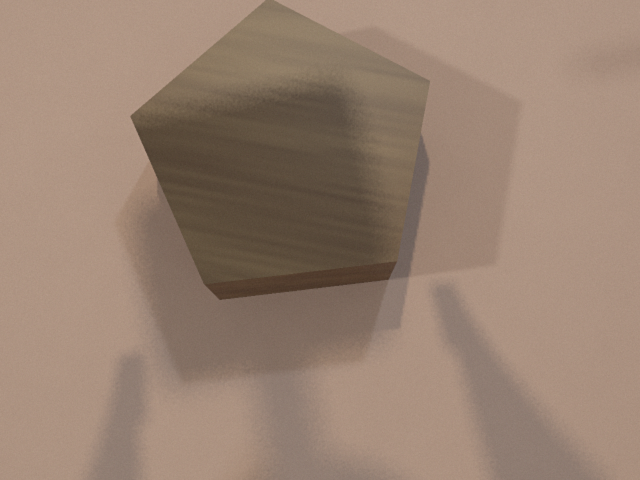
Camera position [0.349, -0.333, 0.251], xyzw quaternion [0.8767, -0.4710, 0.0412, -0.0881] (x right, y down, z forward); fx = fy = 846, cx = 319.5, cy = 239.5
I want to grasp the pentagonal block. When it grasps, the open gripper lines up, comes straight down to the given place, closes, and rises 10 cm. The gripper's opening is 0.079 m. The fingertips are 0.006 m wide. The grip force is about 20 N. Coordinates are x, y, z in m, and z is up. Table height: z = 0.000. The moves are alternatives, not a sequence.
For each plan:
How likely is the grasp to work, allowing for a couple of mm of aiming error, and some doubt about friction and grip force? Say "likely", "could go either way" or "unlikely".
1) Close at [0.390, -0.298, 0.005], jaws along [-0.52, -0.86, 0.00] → unlikely
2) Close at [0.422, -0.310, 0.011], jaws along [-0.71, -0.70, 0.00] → unlikely
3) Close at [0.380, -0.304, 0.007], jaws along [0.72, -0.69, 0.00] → likely
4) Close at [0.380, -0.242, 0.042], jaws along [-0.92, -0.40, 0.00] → unlikely
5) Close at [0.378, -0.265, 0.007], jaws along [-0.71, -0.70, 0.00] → likely
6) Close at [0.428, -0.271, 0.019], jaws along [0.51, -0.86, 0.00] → unlikely
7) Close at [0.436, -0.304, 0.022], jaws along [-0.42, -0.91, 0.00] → unlikely
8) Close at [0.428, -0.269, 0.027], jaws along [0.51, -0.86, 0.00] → unlikely
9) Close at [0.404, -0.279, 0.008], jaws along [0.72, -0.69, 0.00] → unlikely
